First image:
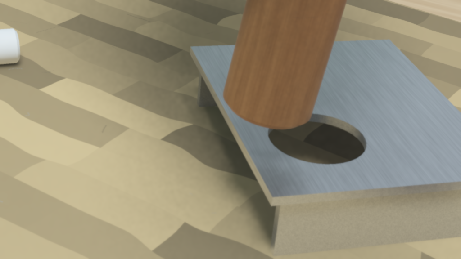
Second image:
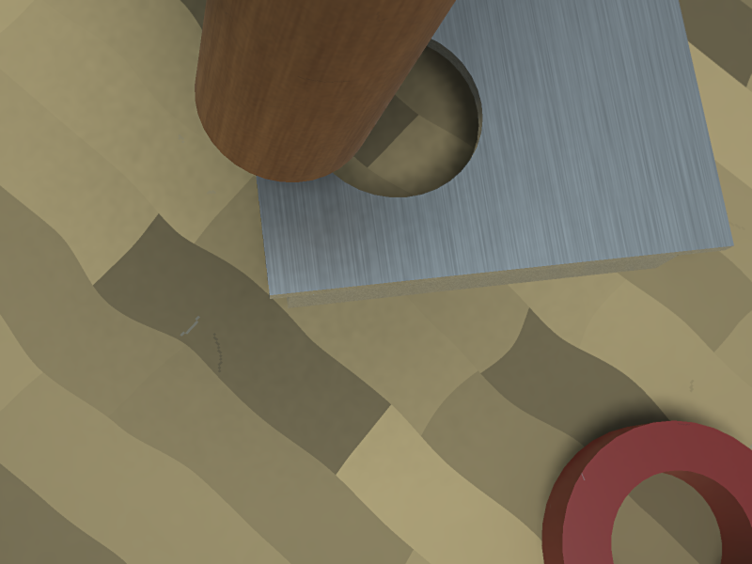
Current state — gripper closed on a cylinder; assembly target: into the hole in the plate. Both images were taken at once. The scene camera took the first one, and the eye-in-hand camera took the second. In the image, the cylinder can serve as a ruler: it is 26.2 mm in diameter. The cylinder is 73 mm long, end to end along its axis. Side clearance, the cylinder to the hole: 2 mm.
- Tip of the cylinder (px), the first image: [265, 109]
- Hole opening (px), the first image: [317, 137]
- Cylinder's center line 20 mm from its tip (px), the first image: [283, 47]
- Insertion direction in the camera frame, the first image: [-0.09, 0.86, 0.50]
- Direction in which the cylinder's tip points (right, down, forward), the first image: [-0.22, 0.85, 0.47]
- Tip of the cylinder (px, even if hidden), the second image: [283, 102]
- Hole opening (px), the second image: [393, 110]
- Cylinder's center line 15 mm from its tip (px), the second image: [301, 55]
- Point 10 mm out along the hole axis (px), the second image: [402, 84]
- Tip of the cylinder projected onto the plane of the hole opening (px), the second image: [282, 135]
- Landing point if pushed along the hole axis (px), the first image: [261, 146]
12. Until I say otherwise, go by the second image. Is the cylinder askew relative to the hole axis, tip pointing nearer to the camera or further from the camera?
Nearer
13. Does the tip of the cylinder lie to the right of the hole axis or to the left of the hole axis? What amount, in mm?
17.1 mm left
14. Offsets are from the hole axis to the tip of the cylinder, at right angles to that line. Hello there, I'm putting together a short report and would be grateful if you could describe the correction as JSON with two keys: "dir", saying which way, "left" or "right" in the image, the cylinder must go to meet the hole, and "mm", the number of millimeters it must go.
{"dir": "right", "mm": 17.1}
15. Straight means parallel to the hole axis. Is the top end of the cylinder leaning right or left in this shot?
Right.
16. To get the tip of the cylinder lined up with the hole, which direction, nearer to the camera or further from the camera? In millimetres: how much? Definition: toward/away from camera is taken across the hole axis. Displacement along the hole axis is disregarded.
8.2 mm further
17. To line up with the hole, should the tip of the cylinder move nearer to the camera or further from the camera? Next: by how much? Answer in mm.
8.2 mm further
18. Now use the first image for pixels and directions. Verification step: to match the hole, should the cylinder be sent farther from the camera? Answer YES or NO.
YES
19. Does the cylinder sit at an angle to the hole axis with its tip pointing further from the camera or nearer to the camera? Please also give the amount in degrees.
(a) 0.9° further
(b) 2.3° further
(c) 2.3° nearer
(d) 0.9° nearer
c
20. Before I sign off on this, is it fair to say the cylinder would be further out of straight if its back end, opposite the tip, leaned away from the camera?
Yes
